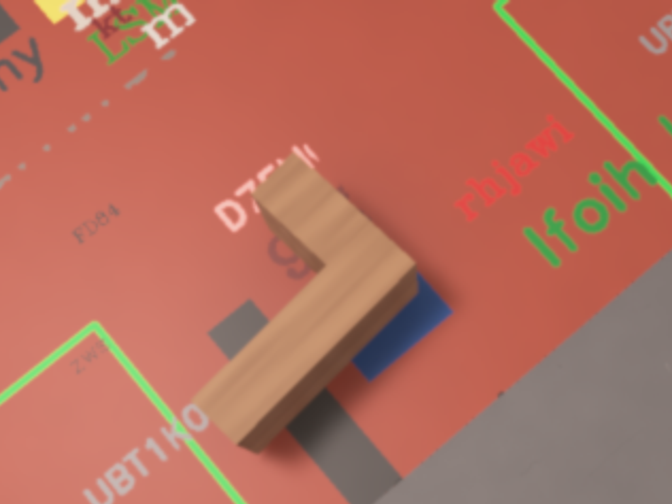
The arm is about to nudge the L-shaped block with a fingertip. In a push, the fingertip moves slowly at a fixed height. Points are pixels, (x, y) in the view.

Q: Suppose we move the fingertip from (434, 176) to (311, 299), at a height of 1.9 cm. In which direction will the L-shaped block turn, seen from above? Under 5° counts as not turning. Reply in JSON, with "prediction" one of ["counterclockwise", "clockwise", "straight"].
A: {"prediction": "straight"}
